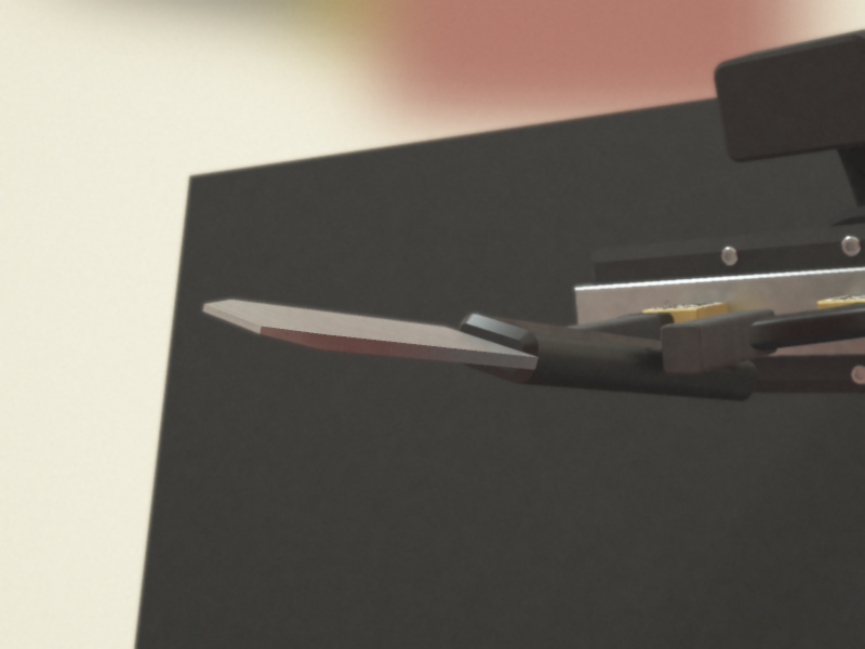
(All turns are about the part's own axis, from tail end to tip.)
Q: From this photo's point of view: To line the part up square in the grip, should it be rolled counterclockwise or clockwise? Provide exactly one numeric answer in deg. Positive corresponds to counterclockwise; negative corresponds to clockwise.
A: +16

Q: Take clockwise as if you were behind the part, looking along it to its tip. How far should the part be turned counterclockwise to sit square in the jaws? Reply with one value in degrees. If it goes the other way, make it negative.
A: -16

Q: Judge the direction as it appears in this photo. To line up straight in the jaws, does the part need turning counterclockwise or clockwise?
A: Counterclockwise

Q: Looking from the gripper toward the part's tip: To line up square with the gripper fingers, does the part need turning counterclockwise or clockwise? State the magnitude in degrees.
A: Clockwise, 16°
